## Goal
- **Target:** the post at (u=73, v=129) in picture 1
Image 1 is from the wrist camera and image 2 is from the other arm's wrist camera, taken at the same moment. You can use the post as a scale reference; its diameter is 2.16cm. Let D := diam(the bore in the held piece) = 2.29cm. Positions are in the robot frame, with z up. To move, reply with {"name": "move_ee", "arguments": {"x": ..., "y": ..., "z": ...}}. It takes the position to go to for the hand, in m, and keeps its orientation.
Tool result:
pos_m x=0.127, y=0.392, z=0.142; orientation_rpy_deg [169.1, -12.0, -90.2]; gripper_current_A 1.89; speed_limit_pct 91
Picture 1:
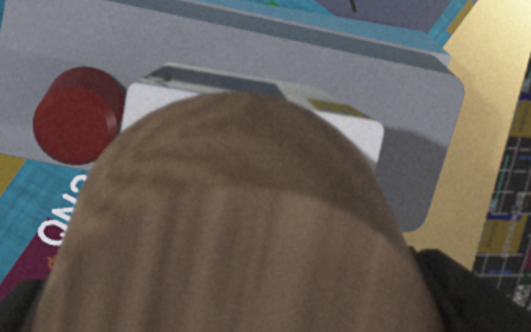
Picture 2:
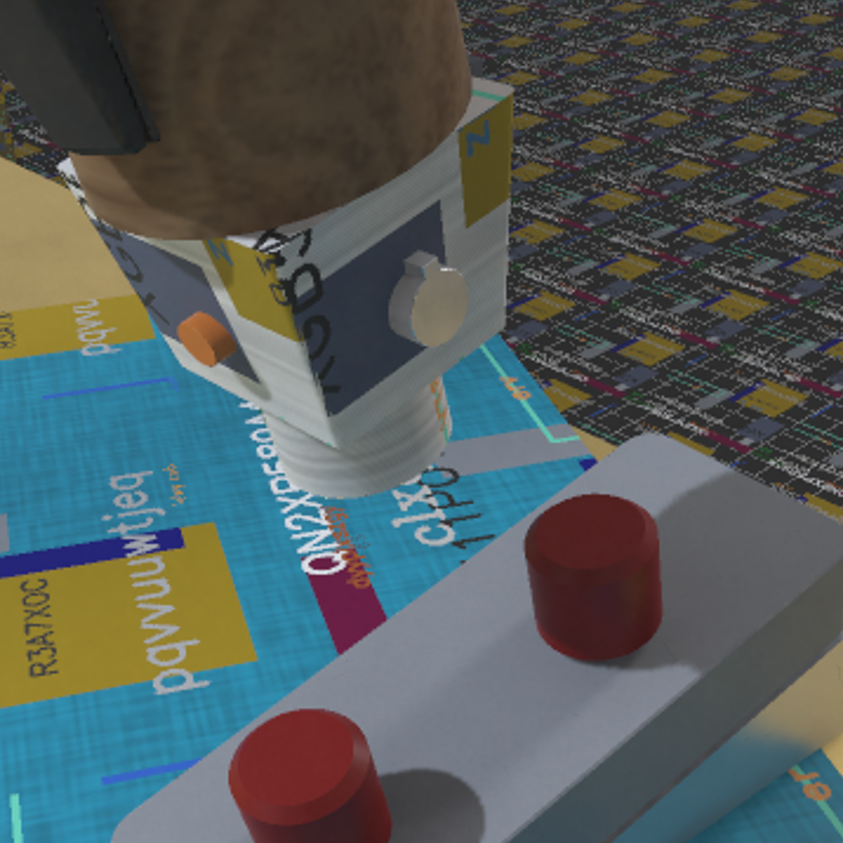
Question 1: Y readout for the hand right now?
0.392
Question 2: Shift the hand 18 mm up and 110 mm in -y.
{"name": "move_ee", "arguments": {"x": 0.127, "y": 0.282, "z": 0.160}}
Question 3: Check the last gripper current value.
1.89 A
